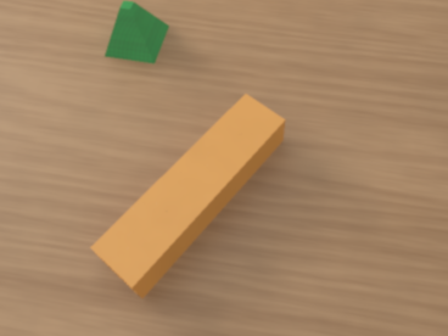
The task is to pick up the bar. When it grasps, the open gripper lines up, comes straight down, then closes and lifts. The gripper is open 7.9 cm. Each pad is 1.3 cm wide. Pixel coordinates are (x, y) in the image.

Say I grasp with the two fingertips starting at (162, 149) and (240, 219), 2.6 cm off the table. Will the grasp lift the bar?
Yes
